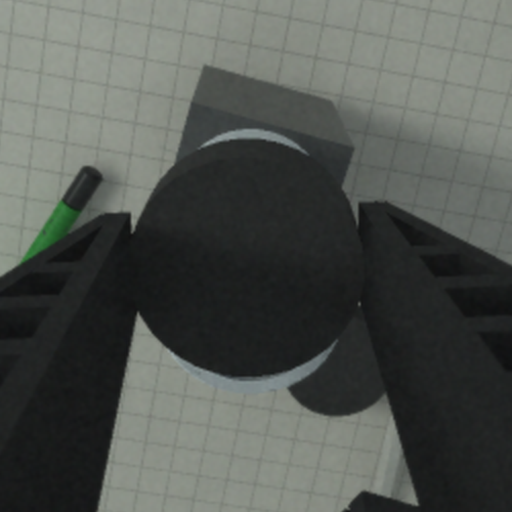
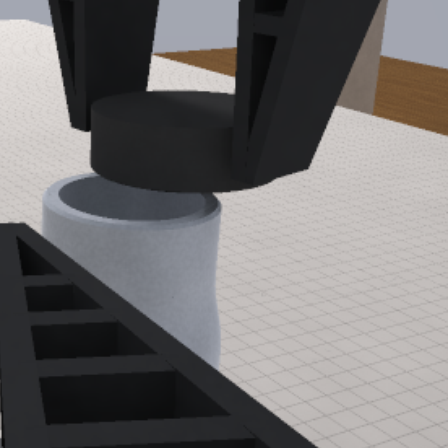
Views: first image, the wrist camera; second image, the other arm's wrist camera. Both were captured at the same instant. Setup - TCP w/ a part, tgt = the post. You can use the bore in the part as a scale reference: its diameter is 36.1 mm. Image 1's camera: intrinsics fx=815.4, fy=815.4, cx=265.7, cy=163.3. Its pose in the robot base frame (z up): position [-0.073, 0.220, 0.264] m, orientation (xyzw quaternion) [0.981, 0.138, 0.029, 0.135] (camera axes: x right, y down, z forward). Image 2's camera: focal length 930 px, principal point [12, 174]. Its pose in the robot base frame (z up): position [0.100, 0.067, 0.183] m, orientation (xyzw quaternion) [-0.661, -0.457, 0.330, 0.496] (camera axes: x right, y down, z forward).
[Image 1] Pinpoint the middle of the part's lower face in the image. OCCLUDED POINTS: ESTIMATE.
[248, 243]
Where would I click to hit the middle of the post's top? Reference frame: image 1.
[250, 312]
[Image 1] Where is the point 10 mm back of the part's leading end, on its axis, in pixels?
[246, 265]
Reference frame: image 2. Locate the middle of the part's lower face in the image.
[183, 167]
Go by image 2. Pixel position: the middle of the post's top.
[131, 196]
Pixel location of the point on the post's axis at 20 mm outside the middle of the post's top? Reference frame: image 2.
[137, 97]
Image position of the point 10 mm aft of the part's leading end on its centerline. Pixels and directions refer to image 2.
[185, 119]
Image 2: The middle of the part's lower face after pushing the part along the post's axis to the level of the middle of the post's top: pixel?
[182, 182]
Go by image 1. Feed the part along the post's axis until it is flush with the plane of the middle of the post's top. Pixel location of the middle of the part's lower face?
[248, 236]
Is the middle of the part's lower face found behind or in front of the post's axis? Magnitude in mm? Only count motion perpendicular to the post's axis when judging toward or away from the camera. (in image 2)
11.2 mm behind
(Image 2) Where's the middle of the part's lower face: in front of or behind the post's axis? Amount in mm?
11.2 mm behind
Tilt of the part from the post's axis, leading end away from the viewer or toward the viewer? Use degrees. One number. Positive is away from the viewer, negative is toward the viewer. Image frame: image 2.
-1.2
